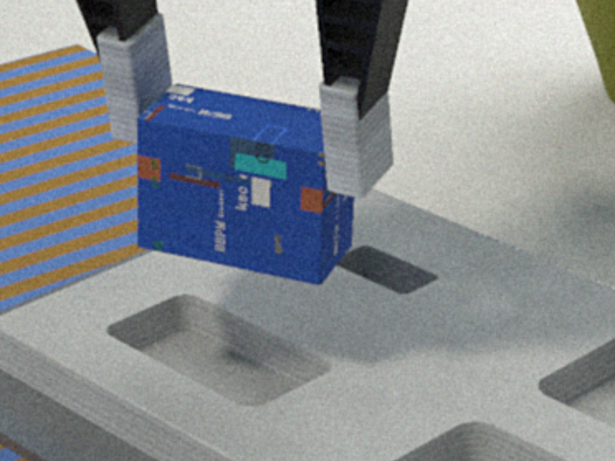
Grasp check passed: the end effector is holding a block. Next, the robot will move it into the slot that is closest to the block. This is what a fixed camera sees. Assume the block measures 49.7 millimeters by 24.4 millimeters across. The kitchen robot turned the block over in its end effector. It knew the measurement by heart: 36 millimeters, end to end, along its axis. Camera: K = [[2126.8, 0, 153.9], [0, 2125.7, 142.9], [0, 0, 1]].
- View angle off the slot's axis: 61°
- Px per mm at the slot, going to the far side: 1.9
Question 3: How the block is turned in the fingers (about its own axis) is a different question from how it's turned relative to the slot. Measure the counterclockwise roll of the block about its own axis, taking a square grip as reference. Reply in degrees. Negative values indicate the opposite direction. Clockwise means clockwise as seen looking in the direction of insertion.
9
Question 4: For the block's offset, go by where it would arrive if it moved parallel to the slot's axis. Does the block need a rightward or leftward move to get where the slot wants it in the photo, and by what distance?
Leftward, 7 mm
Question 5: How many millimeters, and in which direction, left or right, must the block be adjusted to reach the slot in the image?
7 mm, left
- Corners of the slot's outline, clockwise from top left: [98, 329], [186, 290], [339, 366], [251, 411]
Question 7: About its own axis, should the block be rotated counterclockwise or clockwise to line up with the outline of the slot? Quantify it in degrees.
Clockwise, 24°
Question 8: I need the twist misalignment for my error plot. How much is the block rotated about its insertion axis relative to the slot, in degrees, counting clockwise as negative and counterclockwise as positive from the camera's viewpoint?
24°
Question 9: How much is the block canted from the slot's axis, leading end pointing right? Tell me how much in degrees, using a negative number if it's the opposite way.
-1
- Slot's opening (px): [217, 347]
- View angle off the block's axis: 62°
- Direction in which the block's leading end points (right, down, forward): [0.00, 0.91, 0.42]
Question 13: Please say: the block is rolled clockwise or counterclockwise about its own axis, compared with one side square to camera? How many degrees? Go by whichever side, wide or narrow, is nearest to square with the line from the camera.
Clockwise, 21°
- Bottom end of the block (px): [244, 245]
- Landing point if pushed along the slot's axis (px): [244, 346]
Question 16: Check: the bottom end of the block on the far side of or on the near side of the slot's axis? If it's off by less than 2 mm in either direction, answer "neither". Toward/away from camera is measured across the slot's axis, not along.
neither
